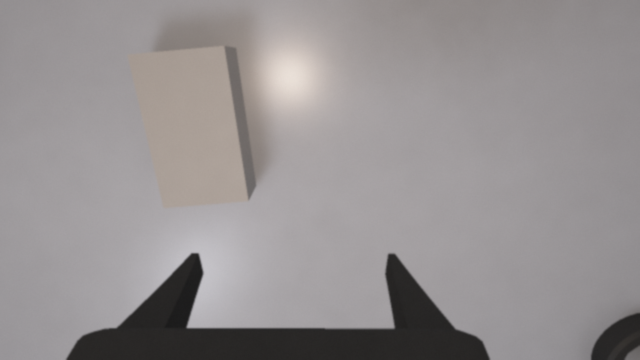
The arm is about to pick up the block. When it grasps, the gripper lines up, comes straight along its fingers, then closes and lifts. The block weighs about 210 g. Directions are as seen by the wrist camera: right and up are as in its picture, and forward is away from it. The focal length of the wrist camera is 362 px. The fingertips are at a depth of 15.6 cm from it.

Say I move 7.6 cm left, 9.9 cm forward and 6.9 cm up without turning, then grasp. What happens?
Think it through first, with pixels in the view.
Open fingertips: (139, 133) and (253, 133)
Their height above the table: 2.8 cm
Way in: clear.
The fingers overlap it by 0.9 cm from their tips.
Width at the pads: 6.4 cm
Once gripped, the pads press on it about 5° from head-on.
Weight: about 210 g
Center of mass: (199, 128)
The pads can hold that.
Answer: It's held firmly, and lifts cleanly.
